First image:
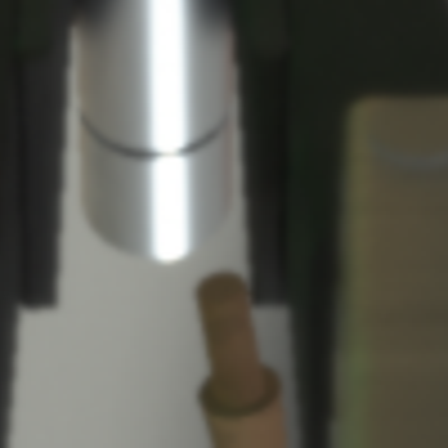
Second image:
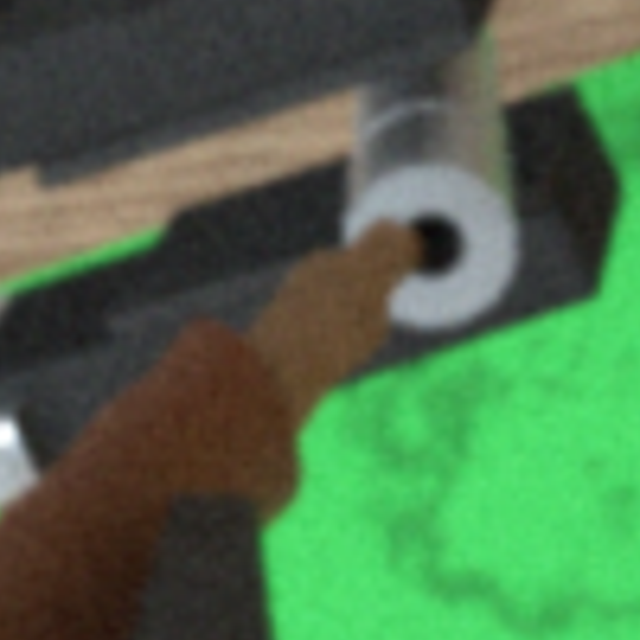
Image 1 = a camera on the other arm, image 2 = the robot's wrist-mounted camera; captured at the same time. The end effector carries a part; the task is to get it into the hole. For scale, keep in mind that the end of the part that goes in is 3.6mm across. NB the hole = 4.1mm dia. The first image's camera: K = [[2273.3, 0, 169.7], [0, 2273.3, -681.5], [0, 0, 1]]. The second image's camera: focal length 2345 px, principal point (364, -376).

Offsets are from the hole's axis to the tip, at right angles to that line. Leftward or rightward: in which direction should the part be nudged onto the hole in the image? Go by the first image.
Leftward
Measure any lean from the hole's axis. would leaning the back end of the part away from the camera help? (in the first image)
yes
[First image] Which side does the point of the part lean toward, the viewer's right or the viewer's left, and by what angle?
The viewer's left, 9°
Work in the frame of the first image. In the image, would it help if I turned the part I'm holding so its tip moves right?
Yes
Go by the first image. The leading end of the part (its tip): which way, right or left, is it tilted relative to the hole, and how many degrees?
Left, 9°
